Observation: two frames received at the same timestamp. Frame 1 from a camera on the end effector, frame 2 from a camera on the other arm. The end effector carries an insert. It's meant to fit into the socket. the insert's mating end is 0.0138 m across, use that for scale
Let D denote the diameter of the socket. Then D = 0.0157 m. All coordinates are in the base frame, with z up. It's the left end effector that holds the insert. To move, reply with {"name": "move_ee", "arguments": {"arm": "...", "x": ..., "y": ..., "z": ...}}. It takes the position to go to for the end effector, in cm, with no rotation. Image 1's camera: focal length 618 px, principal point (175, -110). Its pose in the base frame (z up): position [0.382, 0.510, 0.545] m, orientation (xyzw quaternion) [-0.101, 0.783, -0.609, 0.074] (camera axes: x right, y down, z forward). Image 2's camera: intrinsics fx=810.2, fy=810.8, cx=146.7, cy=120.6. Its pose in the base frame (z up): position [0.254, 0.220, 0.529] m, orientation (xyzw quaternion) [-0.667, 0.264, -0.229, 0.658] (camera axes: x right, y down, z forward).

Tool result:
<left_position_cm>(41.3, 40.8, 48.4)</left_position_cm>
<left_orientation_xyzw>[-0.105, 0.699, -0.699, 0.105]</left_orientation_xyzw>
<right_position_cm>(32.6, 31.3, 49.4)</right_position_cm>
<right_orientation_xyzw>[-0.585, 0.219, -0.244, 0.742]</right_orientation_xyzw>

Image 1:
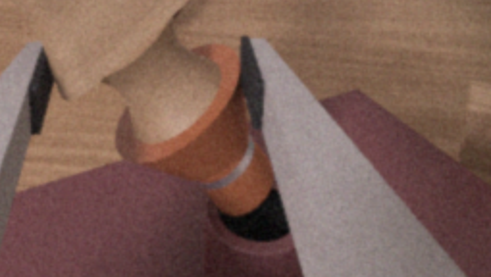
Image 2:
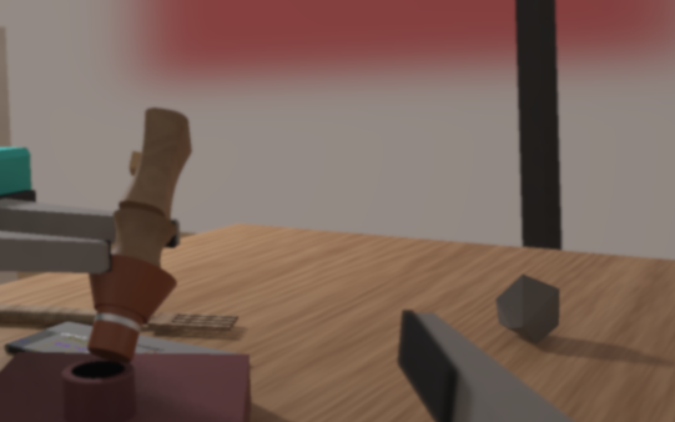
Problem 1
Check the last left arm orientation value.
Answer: [-0.105, 0.699, -0.699, 0.105]
